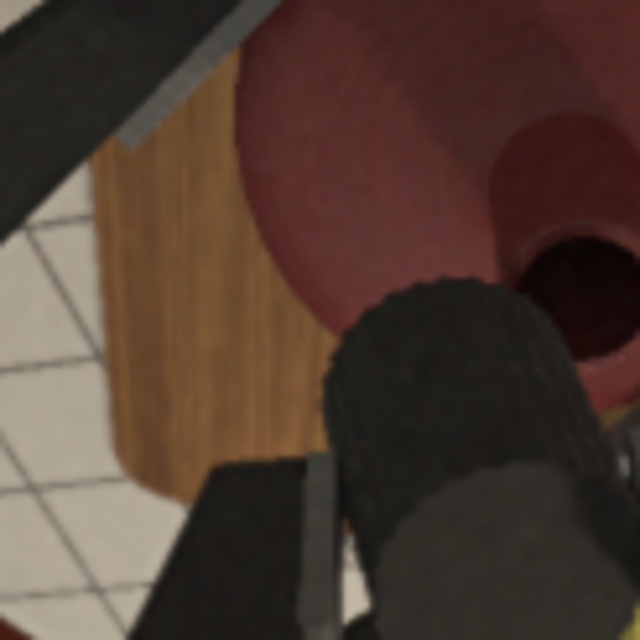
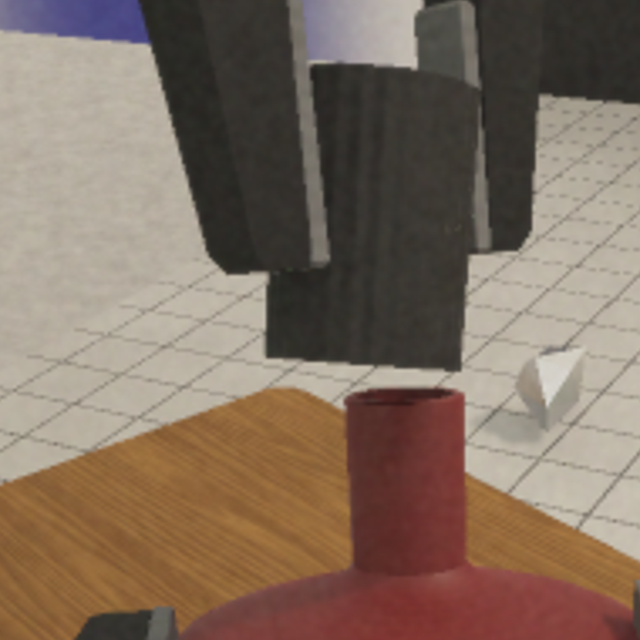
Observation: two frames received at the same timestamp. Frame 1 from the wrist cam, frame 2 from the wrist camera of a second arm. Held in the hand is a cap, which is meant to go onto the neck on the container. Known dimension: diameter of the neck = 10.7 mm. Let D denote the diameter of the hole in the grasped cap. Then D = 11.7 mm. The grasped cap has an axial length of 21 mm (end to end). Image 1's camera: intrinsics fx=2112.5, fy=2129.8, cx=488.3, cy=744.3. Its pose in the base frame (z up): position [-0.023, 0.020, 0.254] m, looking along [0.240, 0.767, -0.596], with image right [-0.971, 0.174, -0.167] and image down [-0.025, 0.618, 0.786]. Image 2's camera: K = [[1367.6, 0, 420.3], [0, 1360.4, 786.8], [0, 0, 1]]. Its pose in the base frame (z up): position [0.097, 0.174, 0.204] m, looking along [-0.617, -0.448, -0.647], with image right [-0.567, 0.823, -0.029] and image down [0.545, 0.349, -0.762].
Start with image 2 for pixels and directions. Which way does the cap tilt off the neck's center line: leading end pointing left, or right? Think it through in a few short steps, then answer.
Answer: Leading end at (363, 364)
20 mm back along its center line: (377, 97)
If it were straight, that would be at (351, 92)
The difference has a component of 26.3 px right
At about 13.02 px/mm, that's 26.3 / 13.02 = 2.0 mm
Its back end leans asin(2.0 / 20) = 6° that way, so its leading end points left
Answer: Left

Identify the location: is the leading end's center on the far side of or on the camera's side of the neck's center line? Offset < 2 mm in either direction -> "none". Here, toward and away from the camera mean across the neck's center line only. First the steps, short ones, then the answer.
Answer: Image 2: leading end at (363, 364), neck at (404, 394)
Image 1: leading end at (446, 392), neck at (583, 299)
Let g be the gap along the axis, d the offset away from image 2's camera, and s the offset to the right in image 2
s ≈ -3.4 mm
In image 2 it looks 2.4 mm out along the axis: 0.99 g + 0.13 d = 2.4
In image 1 it looks -9.4 mm across the axis (right is positive): 0.8 d + 0.6 s = -9.4
Solving: g = 3.6 mm, d = -9.2 mm
Answer: Camera's side

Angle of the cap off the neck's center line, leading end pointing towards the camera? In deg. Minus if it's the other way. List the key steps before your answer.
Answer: If it were straight, the cap would be seen about 84° from end-on
It's seen about 90° from end-on
Its back end leans 90 - 84 = 6° away from the camera, so its leading end points towards the camera
Answer: +6

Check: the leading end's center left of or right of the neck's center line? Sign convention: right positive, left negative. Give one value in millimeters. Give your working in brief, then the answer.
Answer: Leading end at (363, 364), neck at (404, 394)
Gap along the axis ≈ 3.7 mm
Pushed straight on, it lands at (365, 410)
Its miss has a component of 39.7 px left
Scale that way ≈ 11.62 px/mm
Offset = 39.7 / 11.62 = 3.4 mm
Answer: -3.4
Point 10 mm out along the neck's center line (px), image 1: (596, 385)
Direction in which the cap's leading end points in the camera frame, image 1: [-0.19, -0.63, 0.75]
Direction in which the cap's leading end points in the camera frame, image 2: [-0.07, 0.96, 0.29]
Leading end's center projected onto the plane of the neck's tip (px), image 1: (445, 361)
